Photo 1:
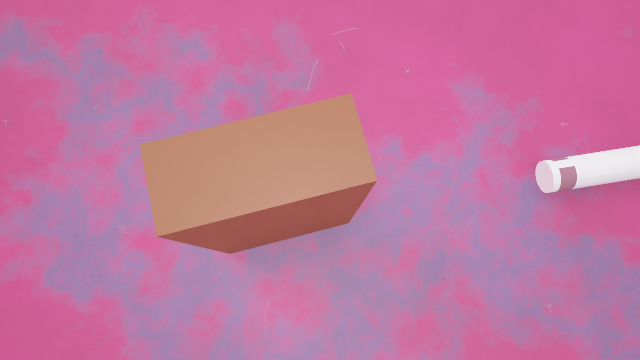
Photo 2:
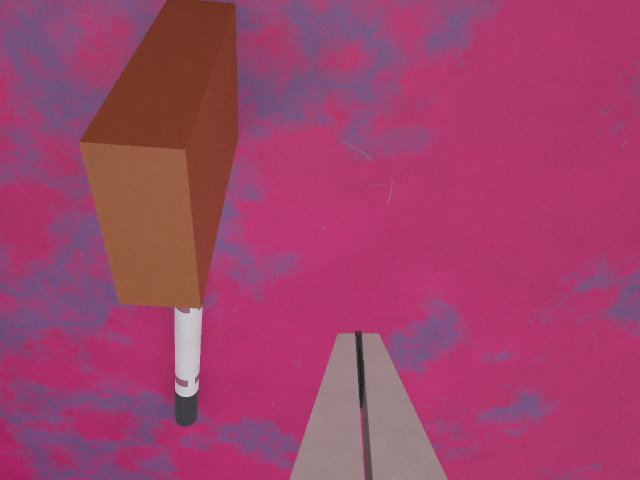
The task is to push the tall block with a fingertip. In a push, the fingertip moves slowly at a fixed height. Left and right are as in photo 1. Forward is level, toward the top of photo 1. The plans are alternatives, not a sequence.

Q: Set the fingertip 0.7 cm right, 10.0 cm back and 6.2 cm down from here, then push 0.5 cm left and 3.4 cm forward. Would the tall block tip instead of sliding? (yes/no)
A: yes

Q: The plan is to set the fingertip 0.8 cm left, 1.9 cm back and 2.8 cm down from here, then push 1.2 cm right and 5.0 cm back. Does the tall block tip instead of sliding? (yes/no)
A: yes
